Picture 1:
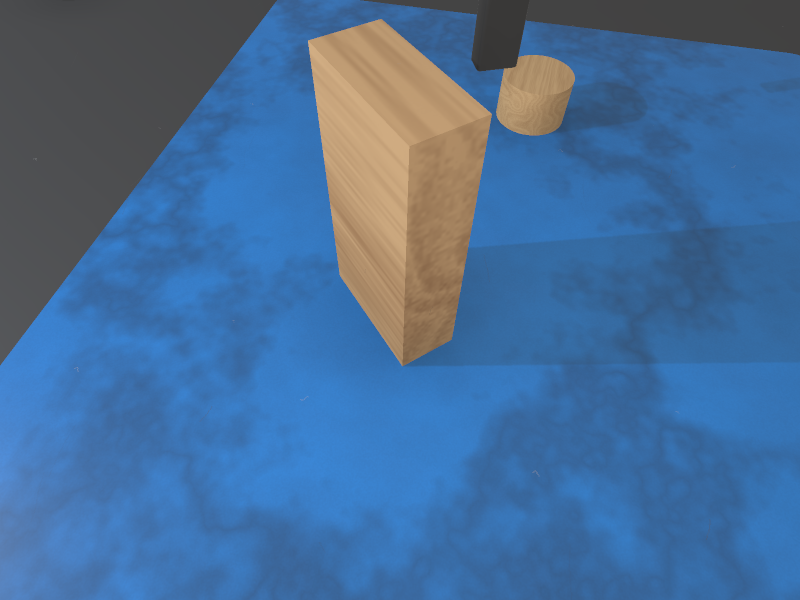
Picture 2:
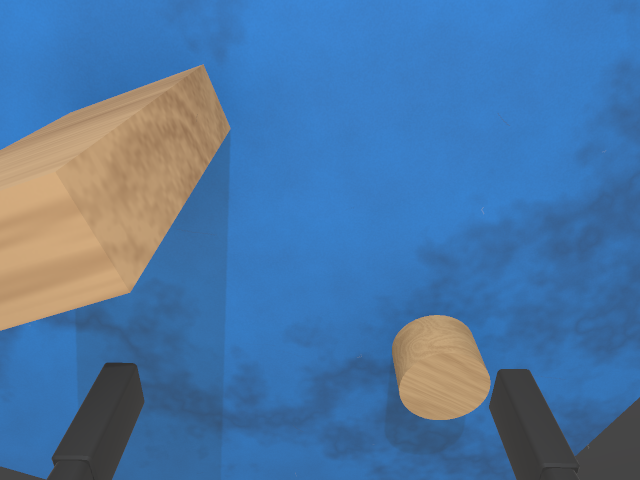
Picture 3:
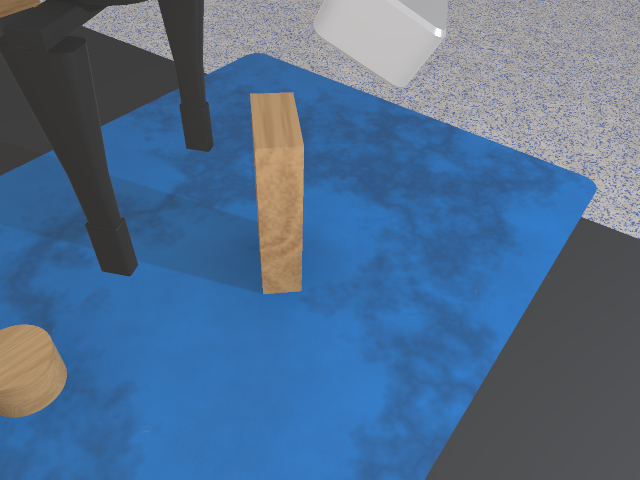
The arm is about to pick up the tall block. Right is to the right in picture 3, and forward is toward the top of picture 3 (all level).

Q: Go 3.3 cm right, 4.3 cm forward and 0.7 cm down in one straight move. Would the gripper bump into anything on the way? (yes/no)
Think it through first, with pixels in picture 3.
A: Path of the gripper's tip: (165, 199) to (243, 161)
Height above the table: 10.2 cm to 9.5 cm
After 3.3 cm, a finger hits the tall block at (253, 127).
Answer: yes
